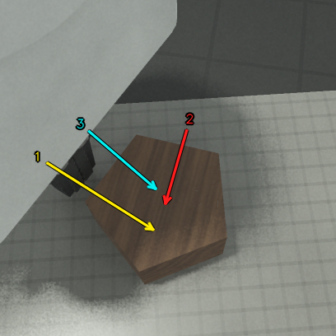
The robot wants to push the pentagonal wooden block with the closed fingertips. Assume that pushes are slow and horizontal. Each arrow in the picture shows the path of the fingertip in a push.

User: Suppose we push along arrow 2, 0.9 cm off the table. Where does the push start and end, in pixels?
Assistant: From [186, 130] to [165, 203]

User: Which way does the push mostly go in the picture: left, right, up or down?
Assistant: down

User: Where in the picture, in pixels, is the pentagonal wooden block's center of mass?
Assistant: [162, 208]

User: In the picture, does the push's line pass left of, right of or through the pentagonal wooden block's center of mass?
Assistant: Through it

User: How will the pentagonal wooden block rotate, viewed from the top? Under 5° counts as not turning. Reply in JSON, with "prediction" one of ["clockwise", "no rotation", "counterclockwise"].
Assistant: {"prediction": "no rotation"}
